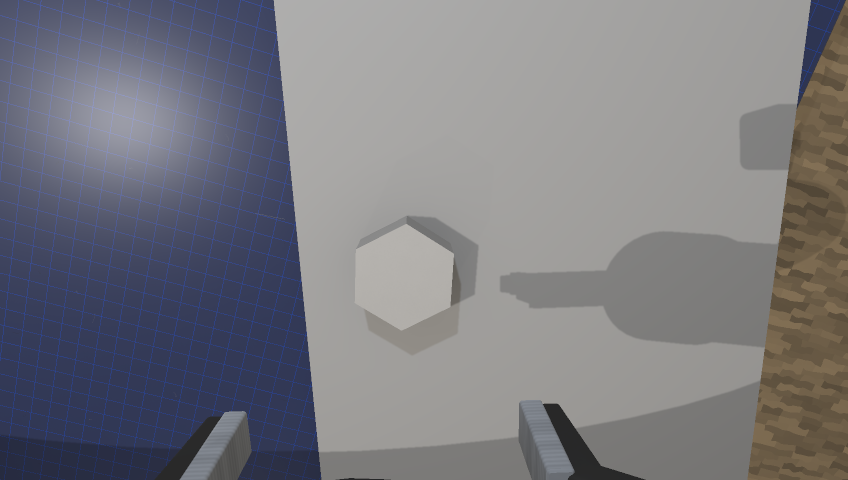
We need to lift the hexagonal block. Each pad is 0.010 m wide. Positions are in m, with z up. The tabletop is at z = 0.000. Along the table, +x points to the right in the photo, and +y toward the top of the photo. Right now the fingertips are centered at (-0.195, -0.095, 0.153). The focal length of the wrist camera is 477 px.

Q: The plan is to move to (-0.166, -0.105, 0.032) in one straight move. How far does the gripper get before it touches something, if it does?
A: All the way

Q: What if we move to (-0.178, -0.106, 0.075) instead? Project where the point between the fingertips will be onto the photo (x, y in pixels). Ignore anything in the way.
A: (436, 339)

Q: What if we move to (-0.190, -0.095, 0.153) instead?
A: (403, 426)
